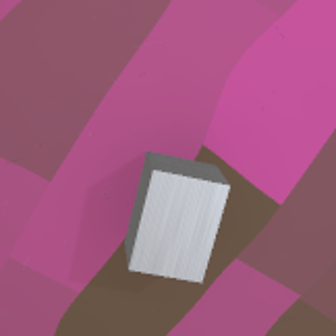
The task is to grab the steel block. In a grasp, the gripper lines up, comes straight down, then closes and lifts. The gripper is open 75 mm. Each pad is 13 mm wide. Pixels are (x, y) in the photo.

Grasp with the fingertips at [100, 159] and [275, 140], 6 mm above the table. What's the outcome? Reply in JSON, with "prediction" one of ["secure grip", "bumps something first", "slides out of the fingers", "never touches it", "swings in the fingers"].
{"prediction": "slides out of the fingers"}
